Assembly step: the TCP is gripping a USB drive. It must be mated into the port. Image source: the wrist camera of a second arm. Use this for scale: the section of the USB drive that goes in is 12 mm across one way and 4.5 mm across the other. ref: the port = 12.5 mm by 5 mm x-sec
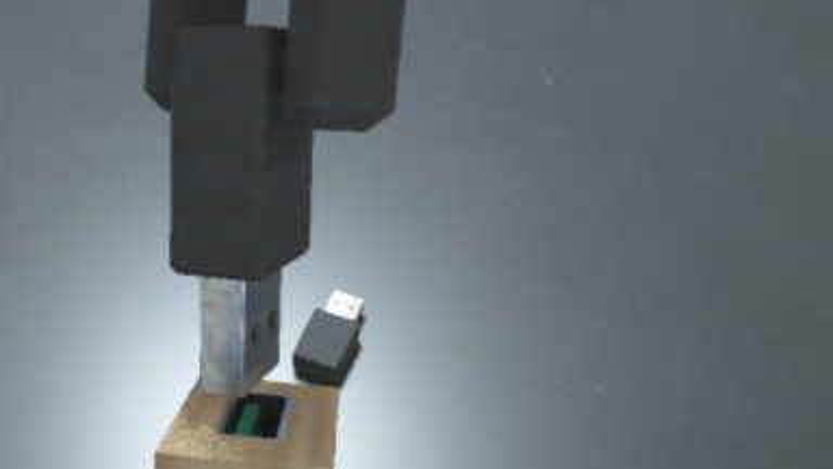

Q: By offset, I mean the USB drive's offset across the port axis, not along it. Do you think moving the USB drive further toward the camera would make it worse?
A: No

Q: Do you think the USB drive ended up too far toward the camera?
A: No

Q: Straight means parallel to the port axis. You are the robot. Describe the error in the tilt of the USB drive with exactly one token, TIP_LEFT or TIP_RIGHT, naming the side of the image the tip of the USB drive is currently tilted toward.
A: TIP_RIGHT

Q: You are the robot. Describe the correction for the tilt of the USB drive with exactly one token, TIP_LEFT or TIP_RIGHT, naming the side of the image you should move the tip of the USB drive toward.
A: TIP_LEFT

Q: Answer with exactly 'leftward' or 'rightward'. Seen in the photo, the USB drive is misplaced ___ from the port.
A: leftward

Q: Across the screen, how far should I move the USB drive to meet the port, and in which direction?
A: 1.7 mm to the right

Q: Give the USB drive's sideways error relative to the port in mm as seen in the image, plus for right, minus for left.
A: -1.7 mm
